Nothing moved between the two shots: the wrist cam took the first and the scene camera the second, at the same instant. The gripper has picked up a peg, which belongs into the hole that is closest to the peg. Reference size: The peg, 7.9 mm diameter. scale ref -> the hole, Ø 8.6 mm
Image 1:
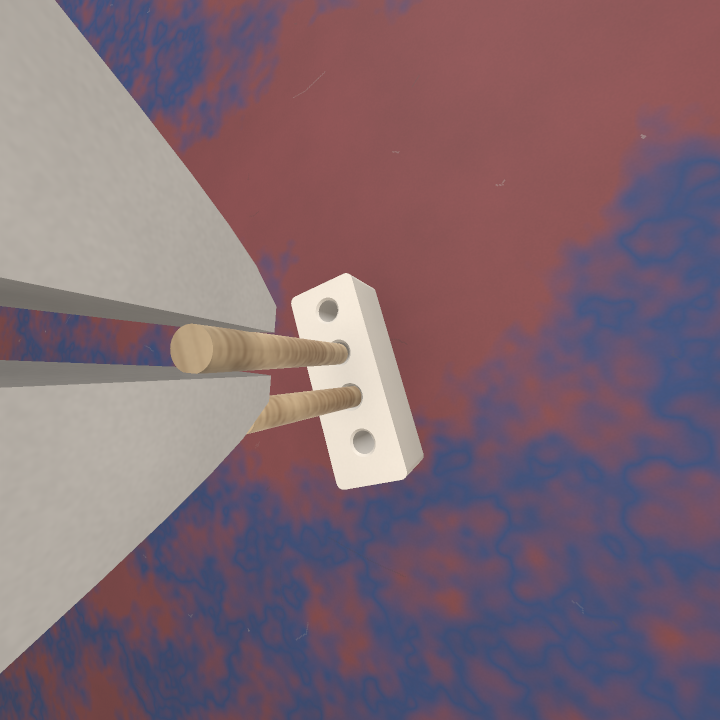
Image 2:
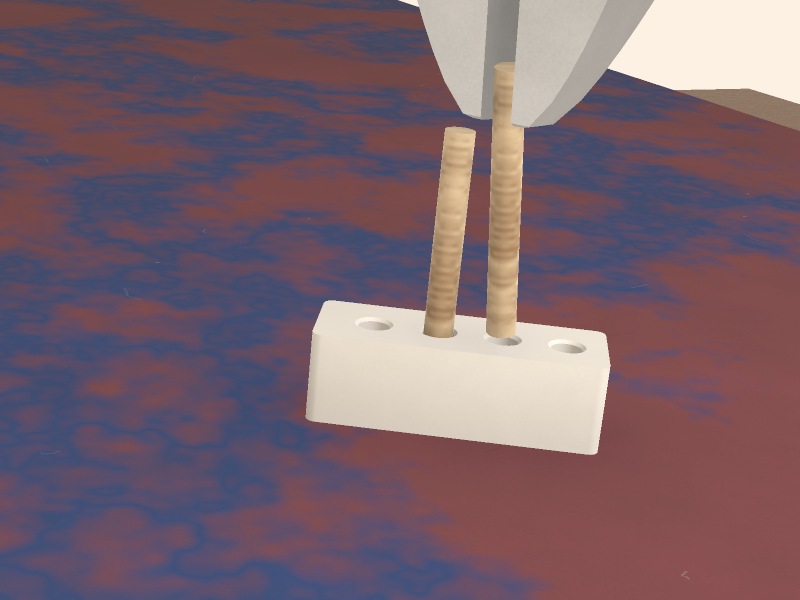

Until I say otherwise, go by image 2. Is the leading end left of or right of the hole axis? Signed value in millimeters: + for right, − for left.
-0.7
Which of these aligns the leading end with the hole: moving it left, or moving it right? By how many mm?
right, 0.7 mm
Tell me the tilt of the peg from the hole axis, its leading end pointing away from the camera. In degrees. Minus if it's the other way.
9
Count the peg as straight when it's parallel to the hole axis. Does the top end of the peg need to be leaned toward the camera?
No
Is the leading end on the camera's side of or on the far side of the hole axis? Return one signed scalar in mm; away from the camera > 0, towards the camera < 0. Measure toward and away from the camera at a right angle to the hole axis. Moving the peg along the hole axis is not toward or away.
-0.8
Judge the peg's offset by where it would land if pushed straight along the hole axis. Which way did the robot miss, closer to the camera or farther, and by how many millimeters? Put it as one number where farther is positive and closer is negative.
-0.8 mm
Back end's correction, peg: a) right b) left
a
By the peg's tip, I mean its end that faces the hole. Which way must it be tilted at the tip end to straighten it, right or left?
left
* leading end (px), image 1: (337,354)
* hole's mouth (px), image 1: (338,353)
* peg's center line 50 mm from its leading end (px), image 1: (267,351)
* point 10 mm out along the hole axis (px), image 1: (325,351)
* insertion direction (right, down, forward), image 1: [0.41, 0.02, 0.91]
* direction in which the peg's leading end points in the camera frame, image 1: [0.25, -0.01, 0.97]
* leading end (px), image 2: (500,331)
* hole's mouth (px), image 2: (502,338)
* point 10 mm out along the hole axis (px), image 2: (507,303)
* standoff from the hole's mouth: 2.4 mm
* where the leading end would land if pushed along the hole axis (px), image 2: (499,339)
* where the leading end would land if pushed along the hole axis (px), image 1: (340,354)
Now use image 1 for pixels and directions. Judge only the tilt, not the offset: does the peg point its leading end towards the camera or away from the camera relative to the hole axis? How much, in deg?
away, 10°
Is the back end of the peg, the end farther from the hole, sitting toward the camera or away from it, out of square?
Toward the camera
